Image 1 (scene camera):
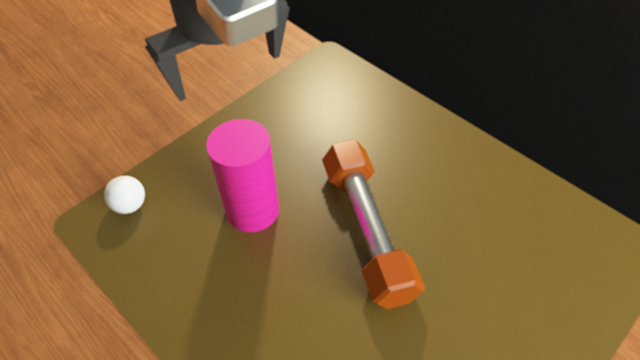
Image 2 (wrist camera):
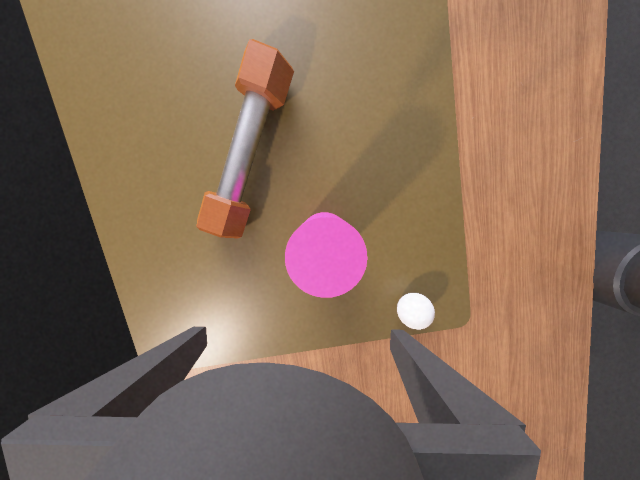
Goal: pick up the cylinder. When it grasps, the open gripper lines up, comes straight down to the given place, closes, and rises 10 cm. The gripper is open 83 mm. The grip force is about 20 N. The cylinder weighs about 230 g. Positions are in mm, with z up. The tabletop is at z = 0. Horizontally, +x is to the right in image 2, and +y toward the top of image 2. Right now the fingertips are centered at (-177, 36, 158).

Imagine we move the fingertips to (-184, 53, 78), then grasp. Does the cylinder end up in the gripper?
No.
